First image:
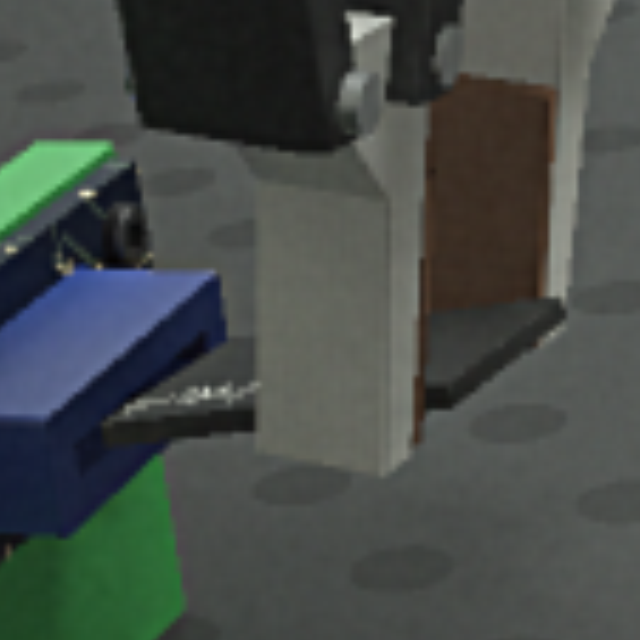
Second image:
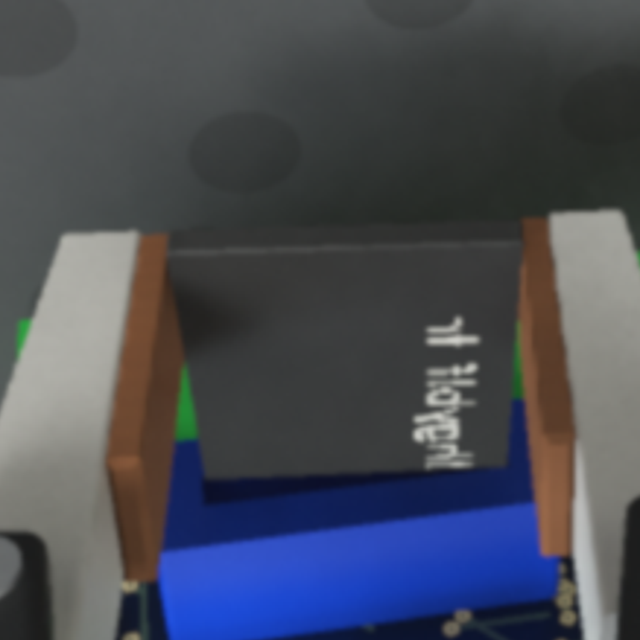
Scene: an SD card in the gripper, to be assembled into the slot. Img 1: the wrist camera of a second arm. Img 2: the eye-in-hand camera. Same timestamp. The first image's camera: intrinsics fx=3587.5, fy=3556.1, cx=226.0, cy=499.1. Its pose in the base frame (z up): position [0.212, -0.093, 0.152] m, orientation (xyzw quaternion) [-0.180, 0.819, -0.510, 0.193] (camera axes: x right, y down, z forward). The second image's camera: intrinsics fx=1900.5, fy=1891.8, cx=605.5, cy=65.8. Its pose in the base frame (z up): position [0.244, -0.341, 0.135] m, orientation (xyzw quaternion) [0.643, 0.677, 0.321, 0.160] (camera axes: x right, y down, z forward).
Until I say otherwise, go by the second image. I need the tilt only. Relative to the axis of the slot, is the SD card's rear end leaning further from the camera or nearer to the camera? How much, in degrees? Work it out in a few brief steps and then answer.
Leading end at [357, 462]
30 mm back along its center line: [347, 252]
If it were straight, that would be at [342, 196]
The difference has a component of 51.6 px nearer to the camera
At about 10.11 px/mm, that's 51.6 / 10.11 = 5.1 mm
Its rear end leans asin(5.1 / 30) = 10° that way, so its leading end points further from the camera
=> 10 degrees nearer
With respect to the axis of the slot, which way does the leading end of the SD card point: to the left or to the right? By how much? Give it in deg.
0 degrees
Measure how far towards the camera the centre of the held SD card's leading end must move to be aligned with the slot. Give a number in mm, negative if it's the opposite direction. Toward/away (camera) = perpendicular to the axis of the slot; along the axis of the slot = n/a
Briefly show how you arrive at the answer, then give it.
The second image: leading end at [357, 462], slot at [356, 471]
The first image: leading end at [169, 391], slot at [144, 401]
Let g be the gap along the axis, d the offset away from the second image's camera, and s the offset to the right in the second image
s ≈ 0.1 mm
In the second image it looks 0.7 mm out along the axis: 0.61 g + 0.79 d = 0.7
In the first image it looks 2.0 mm out along the axis: 0.89 g + 0.17 d - 0.43 s = 2.0
Solving: g = 2.5 mm, d = -1.0 mm
=> -1.0
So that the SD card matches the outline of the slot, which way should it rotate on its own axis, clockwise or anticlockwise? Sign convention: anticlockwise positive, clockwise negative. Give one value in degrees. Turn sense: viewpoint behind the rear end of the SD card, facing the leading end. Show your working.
Across its leading end, its midline runs from [206, 468] to [505, 455]
Matched to the slot, that would run from [206, 481] to [504, 442]
So it's rolled about 6° clockwise
=> 6
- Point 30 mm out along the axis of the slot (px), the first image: [471, 421]
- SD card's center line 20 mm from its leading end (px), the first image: [378, 366]
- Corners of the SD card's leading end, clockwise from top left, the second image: [206, 456], [505, 444], [506, 467], [205, 480]
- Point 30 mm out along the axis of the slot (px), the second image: [341, 211]
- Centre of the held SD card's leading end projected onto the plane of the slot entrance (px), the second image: [358, 481]
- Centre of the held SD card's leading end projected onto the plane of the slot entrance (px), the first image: [142, 389]
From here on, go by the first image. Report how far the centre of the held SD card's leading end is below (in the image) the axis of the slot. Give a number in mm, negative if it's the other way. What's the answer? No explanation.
-1.0
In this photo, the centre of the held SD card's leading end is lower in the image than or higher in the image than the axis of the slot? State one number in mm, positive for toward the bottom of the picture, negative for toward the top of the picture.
-1.0
